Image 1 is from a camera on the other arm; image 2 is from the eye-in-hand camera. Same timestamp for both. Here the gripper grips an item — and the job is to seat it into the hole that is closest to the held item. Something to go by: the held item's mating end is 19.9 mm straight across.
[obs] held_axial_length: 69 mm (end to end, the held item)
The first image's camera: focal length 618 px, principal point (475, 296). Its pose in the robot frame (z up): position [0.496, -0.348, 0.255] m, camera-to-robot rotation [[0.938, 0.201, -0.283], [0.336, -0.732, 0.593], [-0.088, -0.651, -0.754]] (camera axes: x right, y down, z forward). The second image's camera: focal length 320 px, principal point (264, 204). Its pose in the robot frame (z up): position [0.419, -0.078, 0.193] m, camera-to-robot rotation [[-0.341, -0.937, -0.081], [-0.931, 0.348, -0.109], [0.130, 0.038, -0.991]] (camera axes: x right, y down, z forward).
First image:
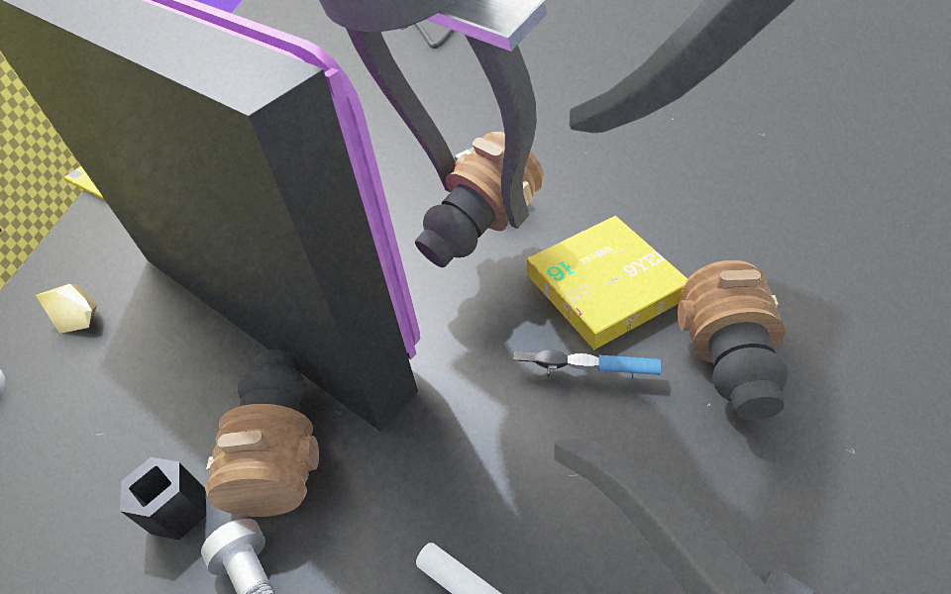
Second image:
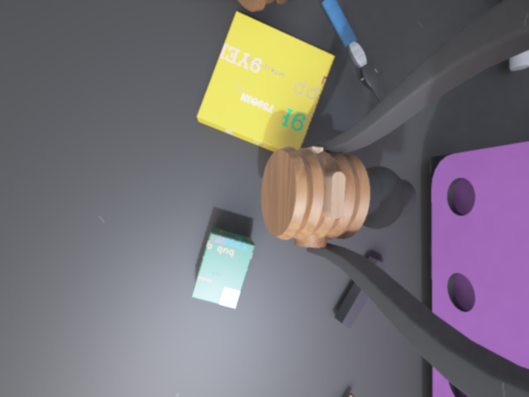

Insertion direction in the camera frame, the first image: [-0.62, 0.63, -0.47]
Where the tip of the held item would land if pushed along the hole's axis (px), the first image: (380, 299)
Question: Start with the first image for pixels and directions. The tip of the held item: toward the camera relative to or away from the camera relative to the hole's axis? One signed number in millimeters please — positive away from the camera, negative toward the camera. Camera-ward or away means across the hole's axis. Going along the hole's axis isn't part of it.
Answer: -2
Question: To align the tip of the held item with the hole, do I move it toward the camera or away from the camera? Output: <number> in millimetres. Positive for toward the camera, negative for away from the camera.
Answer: -2
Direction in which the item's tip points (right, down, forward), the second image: [0.93, 0.03, 0.37]
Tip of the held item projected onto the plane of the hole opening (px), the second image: (464, 196)
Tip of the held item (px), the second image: (401, 198)
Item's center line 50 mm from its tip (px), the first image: (493, 184)
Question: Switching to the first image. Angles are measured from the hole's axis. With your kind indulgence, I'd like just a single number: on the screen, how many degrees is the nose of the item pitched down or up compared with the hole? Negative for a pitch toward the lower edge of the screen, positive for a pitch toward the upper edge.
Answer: -5°
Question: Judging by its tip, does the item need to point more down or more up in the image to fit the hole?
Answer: up
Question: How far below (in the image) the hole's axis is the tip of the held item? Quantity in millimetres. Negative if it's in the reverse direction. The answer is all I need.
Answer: -2
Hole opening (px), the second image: (460, 196)
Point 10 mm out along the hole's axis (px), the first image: (396, 289)
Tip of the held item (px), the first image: (429, 254)
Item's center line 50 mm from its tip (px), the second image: (314, 194)
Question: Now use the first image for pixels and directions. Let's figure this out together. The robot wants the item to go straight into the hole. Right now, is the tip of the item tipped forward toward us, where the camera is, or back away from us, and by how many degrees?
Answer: Back away from us, 14 degrees.
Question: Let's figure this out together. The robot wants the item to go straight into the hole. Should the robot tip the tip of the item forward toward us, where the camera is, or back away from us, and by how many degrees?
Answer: Forward toward us, 14 degrees.
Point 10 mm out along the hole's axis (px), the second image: (442, 197)
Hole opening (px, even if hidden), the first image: (381, 303)
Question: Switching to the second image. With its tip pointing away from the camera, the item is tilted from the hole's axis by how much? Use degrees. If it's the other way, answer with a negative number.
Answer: 14
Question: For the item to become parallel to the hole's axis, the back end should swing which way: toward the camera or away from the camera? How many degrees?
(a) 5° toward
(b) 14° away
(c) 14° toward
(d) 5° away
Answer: b
